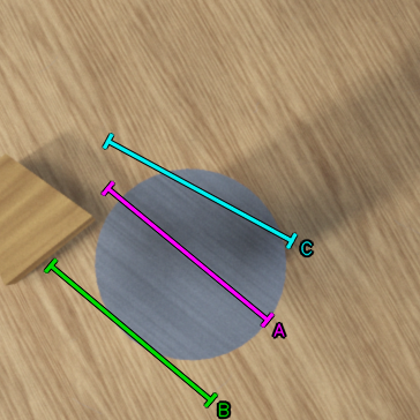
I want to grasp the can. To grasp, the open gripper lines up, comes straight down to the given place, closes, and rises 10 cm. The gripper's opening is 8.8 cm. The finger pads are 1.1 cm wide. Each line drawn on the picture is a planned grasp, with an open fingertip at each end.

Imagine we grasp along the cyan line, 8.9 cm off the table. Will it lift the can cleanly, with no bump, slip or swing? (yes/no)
no
